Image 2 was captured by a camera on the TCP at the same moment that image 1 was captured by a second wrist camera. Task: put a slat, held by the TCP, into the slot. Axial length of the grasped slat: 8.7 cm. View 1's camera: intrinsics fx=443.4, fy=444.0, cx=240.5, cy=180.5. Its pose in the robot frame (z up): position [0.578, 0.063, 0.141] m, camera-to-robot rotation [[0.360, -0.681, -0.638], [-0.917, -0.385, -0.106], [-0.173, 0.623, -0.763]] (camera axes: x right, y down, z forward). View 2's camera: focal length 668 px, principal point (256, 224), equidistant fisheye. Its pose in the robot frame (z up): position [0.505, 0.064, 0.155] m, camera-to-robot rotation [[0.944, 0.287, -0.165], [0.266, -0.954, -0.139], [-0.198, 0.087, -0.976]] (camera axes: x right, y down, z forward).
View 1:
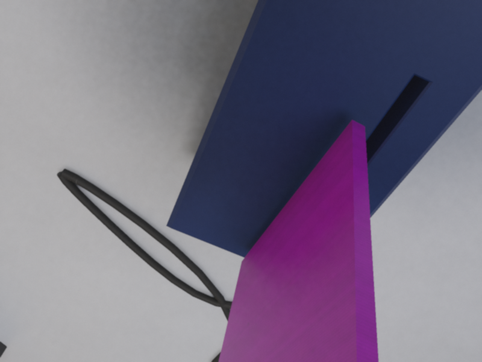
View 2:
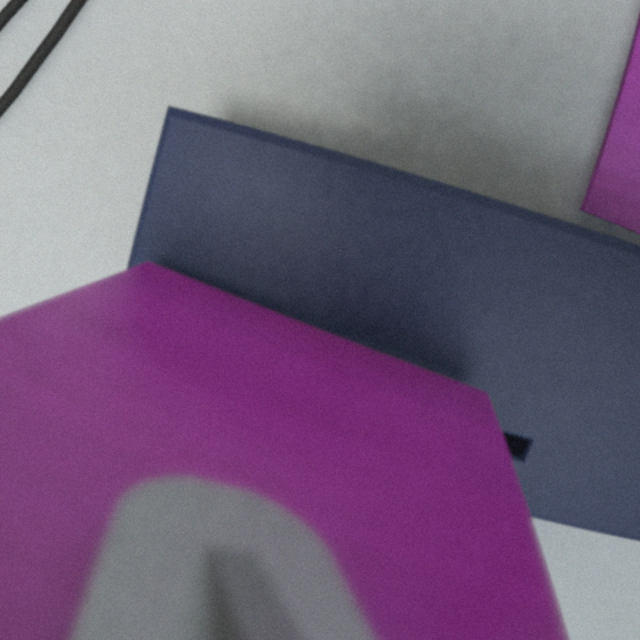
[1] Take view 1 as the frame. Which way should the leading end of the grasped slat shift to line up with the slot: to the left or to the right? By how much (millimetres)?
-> 15.1 mm right
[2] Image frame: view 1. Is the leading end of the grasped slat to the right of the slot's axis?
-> No
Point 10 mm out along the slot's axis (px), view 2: (364, 425)
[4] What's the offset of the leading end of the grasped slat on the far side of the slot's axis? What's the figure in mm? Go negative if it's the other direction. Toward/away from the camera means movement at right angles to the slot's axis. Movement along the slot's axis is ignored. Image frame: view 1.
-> 6.8
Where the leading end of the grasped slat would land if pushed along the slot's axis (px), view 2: (316, 328)
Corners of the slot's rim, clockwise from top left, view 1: (414, 75), (429, 82), (306, 244), (294, 239)
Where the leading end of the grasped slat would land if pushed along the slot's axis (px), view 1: (295, 190)
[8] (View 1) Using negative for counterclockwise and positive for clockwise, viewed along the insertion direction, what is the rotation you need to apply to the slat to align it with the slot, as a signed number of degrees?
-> -4°
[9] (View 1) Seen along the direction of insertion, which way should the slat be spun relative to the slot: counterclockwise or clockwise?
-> It should be spun counterclockwise.
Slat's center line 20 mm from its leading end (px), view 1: (286, 259)
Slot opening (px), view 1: (351, 174)
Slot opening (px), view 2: (367, 404)
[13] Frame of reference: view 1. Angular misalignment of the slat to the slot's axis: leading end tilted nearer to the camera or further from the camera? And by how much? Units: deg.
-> 1° nearer
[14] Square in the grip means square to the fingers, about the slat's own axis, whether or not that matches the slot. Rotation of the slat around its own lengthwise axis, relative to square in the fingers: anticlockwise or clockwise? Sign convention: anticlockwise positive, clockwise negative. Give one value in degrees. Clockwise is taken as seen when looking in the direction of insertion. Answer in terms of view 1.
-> 1
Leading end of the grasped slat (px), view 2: (312, 337)
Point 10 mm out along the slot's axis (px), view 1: (351, 198)
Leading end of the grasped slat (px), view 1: (293, 204)
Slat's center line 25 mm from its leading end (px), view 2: (287, 384)
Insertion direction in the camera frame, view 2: [0.20, -0.09, 0.98]
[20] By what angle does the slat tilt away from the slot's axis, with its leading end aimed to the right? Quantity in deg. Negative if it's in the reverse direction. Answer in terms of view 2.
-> 1
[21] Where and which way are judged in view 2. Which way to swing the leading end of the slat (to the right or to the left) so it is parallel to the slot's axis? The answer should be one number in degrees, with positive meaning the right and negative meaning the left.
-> -1
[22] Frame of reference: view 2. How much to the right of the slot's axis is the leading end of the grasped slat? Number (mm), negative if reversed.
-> -11.9
